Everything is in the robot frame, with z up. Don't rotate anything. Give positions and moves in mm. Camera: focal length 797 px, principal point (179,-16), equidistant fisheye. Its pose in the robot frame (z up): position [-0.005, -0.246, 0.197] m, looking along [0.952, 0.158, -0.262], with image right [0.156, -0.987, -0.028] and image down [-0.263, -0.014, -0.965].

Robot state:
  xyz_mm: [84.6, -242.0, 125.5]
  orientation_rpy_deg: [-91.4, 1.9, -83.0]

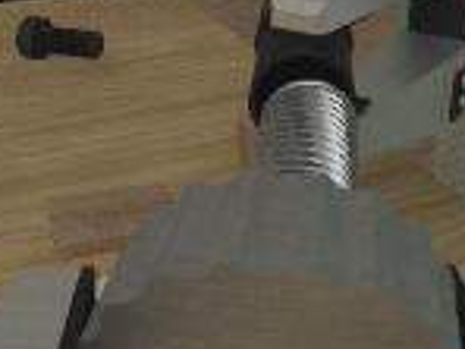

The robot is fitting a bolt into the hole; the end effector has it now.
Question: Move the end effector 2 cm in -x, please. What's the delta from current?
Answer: [-20.0, 0.0, 0.0]

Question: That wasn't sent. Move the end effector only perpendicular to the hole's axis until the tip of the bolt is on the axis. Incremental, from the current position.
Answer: [0.0, 1.6, -0.9]
